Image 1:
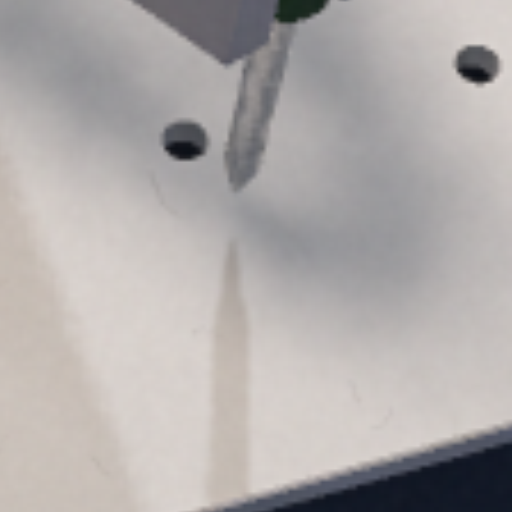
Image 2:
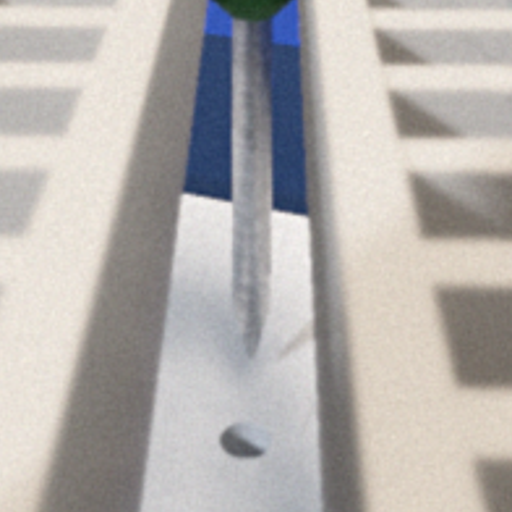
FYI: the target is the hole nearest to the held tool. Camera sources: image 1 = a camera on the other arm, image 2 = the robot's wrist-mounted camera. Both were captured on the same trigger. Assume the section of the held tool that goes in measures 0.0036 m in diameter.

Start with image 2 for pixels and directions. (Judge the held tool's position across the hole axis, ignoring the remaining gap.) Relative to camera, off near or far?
Far
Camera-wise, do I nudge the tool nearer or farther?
nearer
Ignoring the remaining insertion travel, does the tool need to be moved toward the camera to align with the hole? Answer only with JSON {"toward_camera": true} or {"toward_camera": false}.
{"toward_camera": true}
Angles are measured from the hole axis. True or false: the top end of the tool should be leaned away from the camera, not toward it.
False
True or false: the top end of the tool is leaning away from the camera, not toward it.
True
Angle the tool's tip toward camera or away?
away
